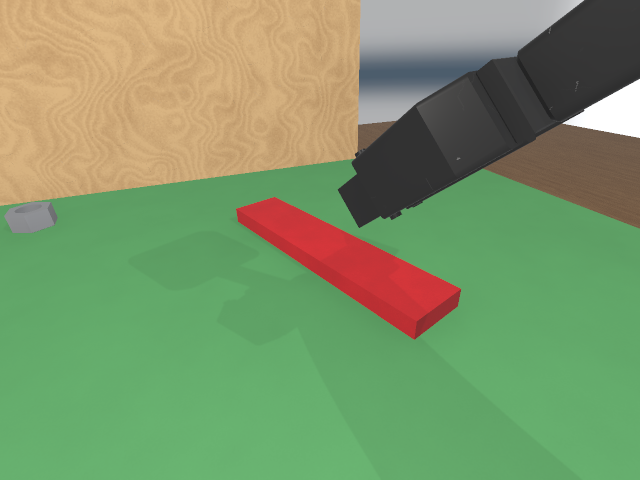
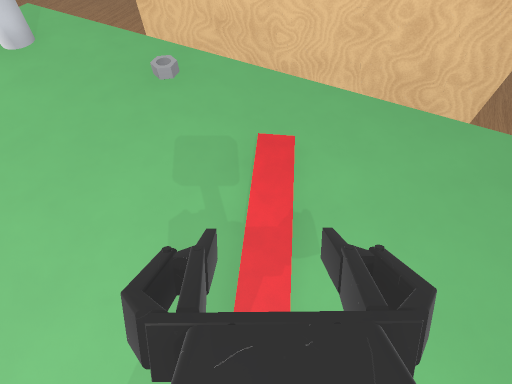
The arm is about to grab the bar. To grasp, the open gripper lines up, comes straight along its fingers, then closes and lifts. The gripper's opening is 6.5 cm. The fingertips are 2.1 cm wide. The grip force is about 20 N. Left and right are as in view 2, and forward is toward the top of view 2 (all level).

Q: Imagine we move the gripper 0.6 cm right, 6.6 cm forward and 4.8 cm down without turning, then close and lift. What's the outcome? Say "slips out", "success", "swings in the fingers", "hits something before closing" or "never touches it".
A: never touches it

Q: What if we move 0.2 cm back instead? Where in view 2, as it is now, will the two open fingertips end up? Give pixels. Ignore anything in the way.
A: [216, 247] and [321, 246]

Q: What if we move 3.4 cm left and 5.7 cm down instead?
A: [182, 274] and [264, 274]

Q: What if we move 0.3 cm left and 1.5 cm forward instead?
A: [213, 223] and [313, 222]

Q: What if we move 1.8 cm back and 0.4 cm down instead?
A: [215, 274] and [324, 273]
